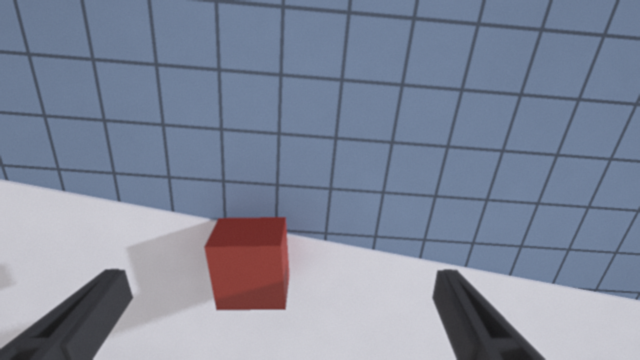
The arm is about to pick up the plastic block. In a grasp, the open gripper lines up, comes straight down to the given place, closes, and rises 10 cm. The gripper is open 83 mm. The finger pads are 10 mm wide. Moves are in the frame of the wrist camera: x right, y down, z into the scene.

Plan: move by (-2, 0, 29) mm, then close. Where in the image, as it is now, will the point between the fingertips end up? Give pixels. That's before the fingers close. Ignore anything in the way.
(284, 259)

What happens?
It's held firmly, and lifts cleanly.

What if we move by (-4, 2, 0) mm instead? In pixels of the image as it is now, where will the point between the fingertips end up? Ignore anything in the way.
(268, 292)

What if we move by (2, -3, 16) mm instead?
(293, 259)

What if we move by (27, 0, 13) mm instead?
(374, 270)

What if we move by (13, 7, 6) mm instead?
(329, 301)

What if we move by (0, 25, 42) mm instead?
(293, 314)
